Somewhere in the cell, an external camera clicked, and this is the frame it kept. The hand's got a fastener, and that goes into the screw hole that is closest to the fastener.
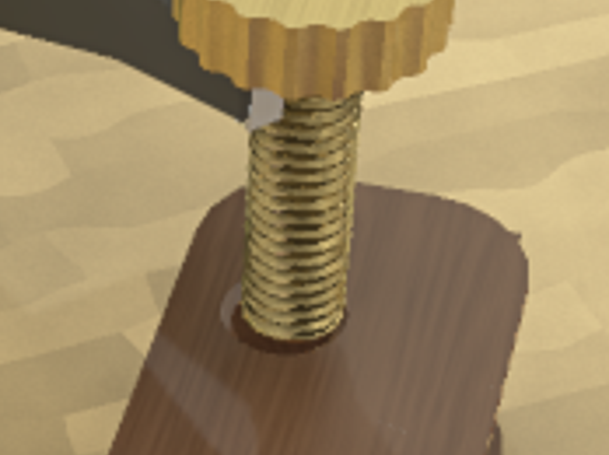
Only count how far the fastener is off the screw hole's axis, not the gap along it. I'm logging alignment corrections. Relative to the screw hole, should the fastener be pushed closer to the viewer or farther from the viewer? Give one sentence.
It should be pushed farther from the viewer.
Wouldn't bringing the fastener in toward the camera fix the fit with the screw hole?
No
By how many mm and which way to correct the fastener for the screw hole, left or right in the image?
1.2 mm left
